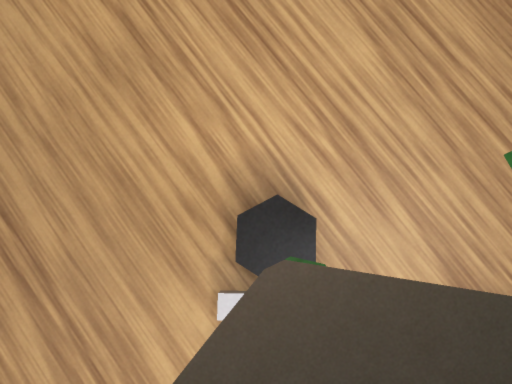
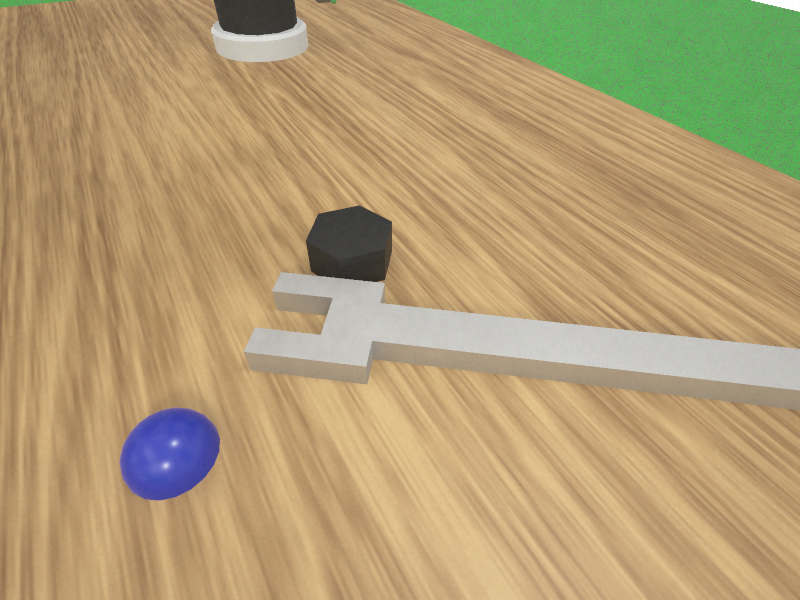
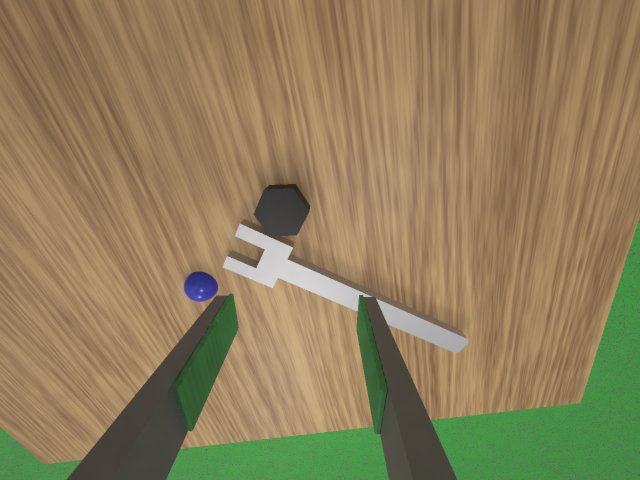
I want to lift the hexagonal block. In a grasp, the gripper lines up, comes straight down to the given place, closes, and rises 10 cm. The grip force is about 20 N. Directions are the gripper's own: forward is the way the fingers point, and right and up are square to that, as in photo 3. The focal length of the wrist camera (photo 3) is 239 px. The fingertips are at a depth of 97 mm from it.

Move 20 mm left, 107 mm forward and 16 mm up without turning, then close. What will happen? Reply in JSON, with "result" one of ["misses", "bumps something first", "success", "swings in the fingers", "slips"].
{"result": "success"}

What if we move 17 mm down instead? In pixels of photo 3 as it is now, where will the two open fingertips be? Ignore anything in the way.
(241, 342) and (354, 343)

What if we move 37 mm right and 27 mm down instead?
(325, 359) and (435, 361)

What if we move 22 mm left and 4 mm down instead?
(184, 318) and (303, 320)

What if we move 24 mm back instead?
(210, 361) and (367, 363)
